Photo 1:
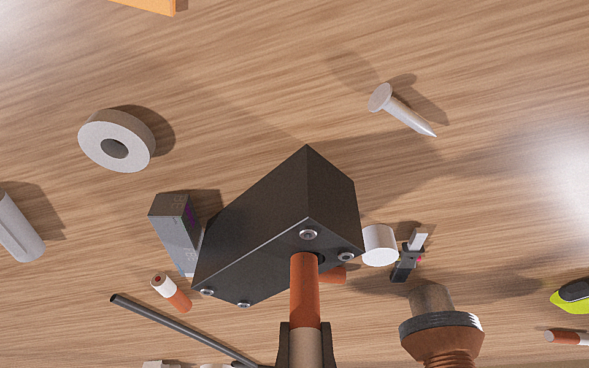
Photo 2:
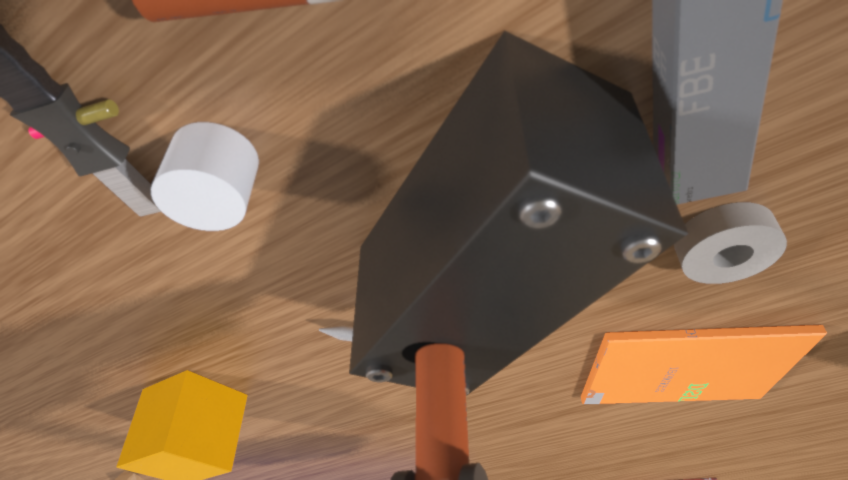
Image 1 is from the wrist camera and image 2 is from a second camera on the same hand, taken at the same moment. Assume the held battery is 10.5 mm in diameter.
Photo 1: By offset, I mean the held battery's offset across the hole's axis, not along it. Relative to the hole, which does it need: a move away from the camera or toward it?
away
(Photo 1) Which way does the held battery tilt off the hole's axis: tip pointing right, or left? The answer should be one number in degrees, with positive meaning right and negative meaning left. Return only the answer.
-0.1
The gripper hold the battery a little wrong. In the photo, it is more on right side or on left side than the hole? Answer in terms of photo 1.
Left side
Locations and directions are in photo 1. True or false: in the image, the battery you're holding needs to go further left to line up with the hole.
False
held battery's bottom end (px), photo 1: (304, 258)
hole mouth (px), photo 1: (311, 259)
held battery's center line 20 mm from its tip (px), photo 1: (304, 309)
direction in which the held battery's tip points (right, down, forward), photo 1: [0.00, -0.73, 0.69]
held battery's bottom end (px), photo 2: (439, 354)
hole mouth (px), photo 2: (426, 353)
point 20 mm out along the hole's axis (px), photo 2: (426, 445)
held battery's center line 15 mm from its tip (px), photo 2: (441, 421)
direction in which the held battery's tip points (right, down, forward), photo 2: [-0.01, -0.77, 0.64]
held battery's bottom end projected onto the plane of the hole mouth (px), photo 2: (439, 353)
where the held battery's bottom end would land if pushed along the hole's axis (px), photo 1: (304, 258)
